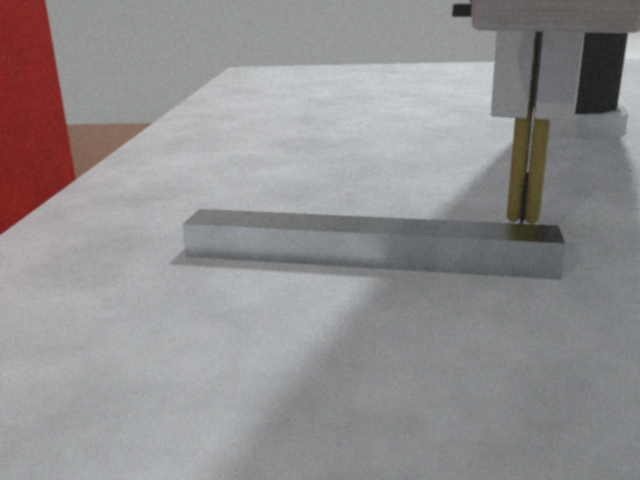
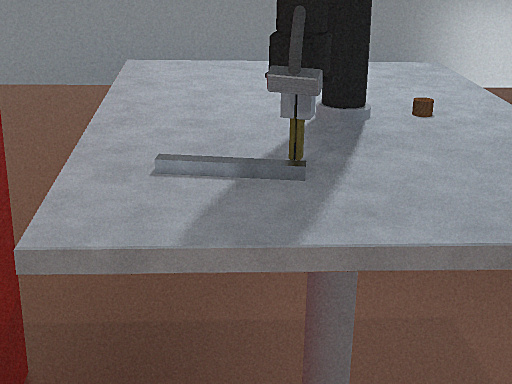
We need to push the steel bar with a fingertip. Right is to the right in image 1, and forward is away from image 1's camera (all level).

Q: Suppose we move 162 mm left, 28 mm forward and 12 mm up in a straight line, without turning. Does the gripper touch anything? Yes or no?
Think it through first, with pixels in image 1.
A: Path of the gripper's tip: (523, 217) to (227, 188)
Height above the table: 12 mm to 23 mm
Nothing is in the way.
Answer: No
